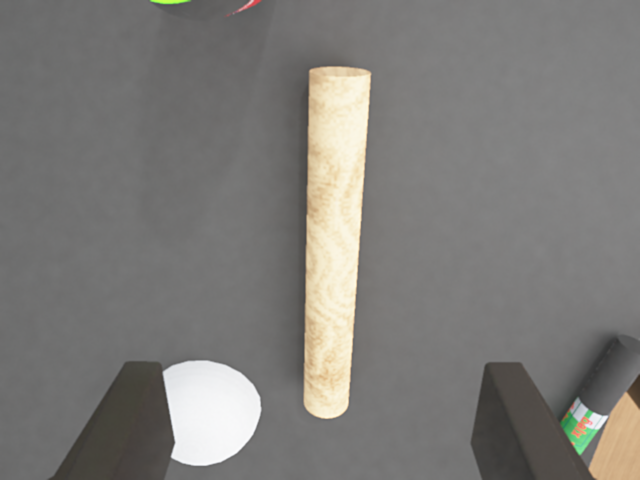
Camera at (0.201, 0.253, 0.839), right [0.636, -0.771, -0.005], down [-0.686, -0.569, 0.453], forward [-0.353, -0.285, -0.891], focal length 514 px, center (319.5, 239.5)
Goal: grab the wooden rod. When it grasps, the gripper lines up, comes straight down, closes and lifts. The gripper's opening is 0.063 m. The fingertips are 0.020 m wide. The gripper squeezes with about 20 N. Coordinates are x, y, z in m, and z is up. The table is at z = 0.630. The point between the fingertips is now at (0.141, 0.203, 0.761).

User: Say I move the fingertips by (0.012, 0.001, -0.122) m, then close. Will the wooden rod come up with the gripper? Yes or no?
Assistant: Yes
